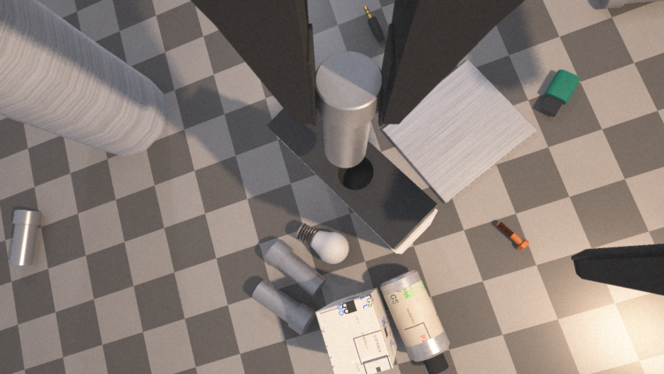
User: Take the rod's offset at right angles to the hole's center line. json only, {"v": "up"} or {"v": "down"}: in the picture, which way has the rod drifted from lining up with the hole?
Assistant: {"v": "up"}
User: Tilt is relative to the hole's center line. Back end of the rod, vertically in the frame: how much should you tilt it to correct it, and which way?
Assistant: 11°, down
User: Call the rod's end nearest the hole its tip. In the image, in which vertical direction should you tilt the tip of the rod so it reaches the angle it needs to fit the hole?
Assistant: Up
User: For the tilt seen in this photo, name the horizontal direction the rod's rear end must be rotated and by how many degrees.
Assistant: Left, 10°
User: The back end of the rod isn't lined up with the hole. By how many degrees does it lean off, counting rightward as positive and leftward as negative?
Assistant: +10°
